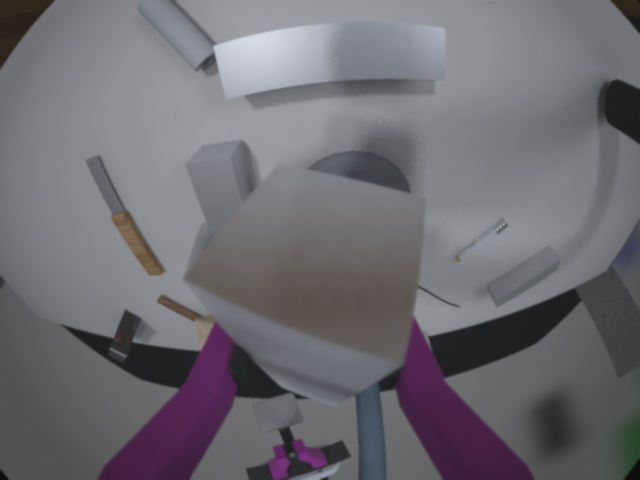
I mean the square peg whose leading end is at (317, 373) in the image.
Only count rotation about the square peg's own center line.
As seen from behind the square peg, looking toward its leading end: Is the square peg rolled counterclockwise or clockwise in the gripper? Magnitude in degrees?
clockwise, 21°
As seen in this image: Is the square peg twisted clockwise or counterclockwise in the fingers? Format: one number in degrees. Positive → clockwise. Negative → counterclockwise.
+21
